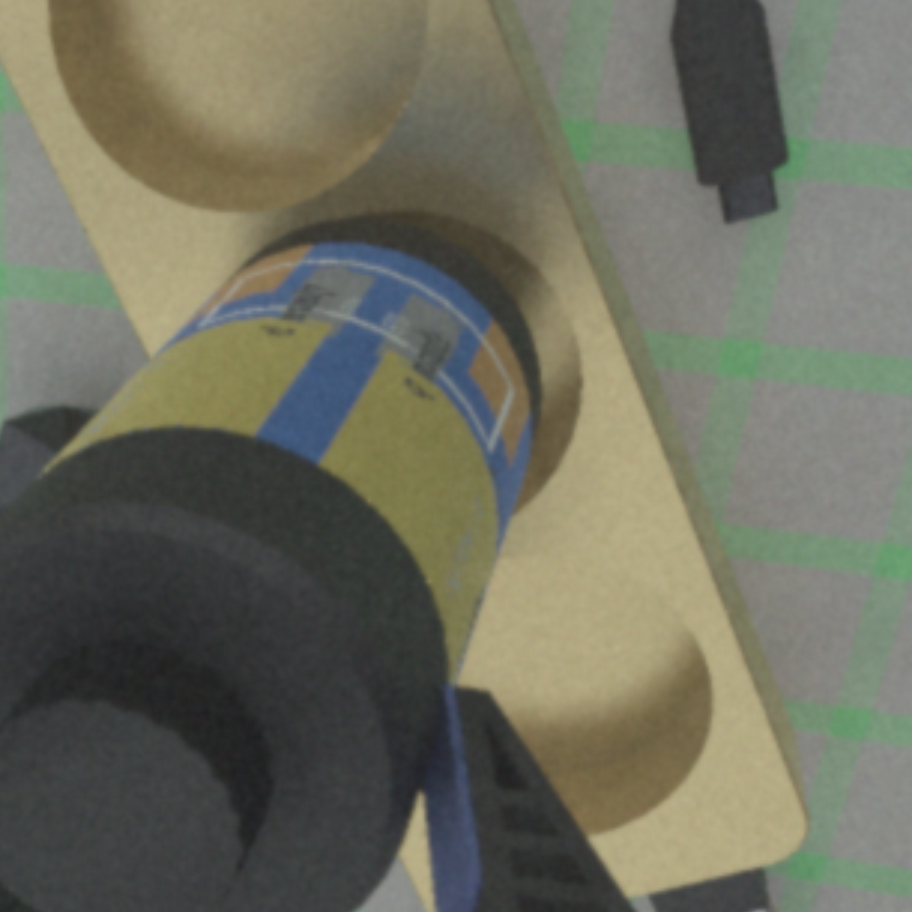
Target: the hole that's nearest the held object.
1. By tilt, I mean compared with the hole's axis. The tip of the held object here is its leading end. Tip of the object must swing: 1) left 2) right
1
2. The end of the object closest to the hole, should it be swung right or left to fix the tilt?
It should be swung left.
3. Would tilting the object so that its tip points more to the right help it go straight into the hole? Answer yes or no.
no
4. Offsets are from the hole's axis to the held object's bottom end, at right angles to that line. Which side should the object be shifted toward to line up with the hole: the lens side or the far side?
the far side
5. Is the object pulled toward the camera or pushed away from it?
pulled
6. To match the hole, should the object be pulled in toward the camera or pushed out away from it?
Pushed out
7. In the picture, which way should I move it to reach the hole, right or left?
right
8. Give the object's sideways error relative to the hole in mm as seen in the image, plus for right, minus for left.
-4.8 mm
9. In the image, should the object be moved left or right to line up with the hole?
Right
